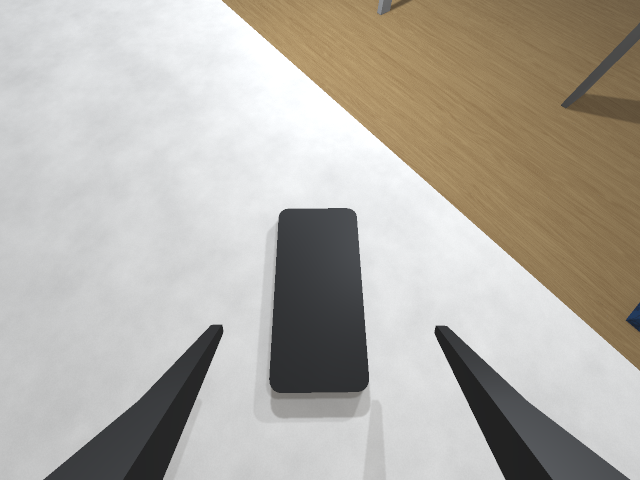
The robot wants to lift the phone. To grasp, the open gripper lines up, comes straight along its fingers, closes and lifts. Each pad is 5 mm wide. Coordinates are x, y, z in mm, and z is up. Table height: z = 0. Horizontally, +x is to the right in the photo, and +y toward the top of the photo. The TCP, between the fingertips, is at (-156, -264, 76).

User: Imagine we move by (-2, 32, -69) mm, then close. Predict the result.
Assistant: It's held firmly, and lifts cleanly.

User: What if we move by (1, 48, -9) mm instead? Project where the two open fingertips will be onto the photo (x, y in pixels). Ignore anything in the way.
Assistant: (240, 246) and (416, 247)

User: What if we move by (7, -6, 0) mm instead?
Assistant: (235, 341) and (451, 342)

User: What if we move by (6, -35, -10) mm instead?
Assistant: (232, 406) and (452, 407)

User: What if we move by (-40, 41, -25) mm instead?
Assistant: (183, 265) and (347, 266)

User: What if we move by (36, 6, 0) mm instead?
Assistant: (296, 315) and (503, 316)

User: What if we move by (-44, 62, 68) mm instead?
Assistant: (64, 127) and (359, 129)

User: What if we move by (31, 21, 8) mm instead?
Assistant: (284, 281) and (494, 283)

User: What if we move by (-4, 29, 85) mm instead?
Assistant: (112, 174) and (531, 177)
